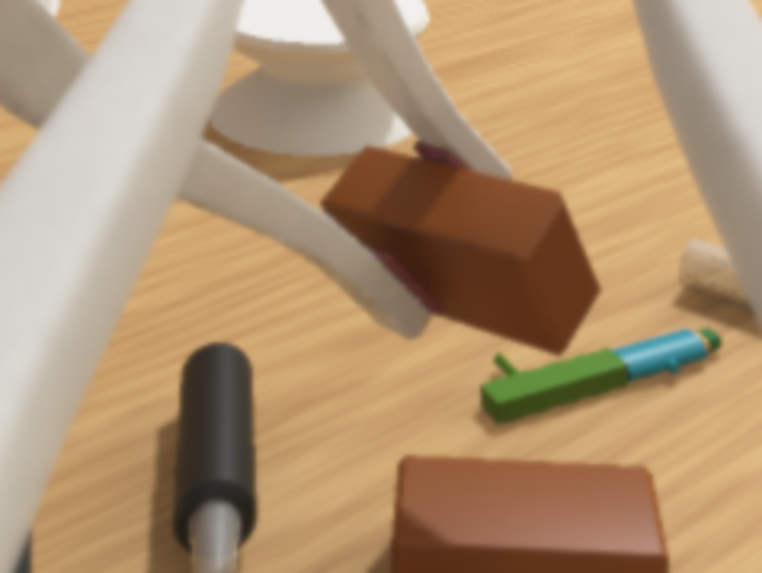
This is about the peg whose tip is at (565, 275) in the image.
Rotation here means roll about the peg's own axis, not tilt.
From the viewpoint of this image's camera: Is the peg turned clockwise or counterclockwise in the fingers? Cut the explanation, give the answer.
Clockwise

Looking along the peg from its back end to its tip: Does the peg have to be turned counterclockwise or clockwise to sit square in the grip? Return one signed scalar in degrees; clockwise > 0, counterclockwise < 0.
14
